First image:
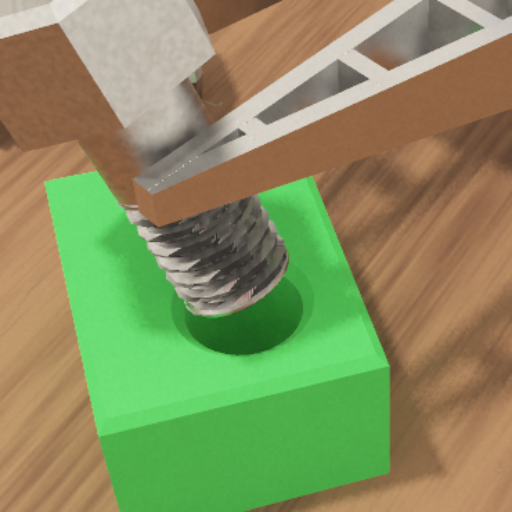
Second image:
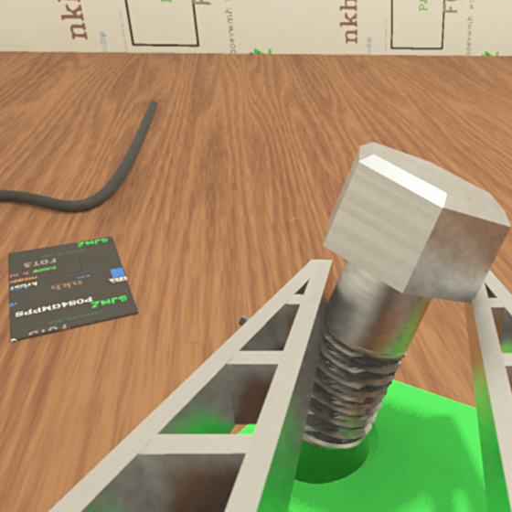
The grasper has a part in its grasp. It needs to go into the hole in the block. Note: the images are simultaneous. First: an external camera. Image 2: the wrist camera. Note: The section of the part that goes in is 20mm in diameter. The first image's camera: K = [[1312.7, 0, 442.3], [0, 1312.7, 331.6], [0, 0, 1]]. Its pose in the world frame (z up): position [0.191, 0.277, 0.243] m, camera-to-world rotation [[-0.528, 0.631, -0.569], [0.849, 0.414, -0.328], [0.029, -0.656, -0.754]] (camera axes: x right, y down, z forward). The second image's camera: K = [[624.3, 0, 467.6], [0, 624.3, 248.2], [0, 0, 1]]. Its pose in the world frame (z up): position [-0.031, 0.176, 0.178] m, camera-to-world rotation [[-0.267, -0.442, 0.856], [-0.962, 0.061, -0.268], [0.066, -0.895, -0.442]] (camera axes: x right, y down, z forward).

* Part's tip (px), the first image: [239, 280]
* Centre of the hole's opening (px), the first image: [242, 302]
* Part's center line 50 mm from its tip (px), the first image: [82, 27]
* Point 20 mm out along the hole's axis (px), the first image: [232, 218]
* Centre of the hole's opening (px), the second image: [323, 441]
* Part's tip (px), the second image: [323, 422]
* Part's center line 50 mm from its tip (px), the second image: [416, 221]
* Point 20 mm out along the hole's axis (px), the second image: [320, 369]
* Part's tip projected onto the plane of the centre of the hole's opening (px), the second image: [324, 441]
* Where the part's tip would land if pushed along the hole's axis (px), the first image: [241, 301]

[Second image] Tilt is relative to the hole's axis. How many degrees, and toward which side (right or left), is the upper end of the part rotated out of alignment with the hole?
24° to the right

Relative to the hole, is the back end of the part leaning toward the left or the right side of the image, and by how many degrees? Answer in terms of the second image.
Toward the right side, 24 degrees

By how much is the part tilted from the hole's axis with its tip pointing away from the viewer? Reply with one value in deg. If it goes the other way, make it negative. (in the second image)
-6

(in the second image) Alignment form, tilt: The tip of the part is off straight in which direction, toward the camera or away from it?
The tip is off straight by 6° toward the camera.

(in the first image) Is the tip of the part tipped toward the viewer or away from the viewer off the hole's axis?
Toward

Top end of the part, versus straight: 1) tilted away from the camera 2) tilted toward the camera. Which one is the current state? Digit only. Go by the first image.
1
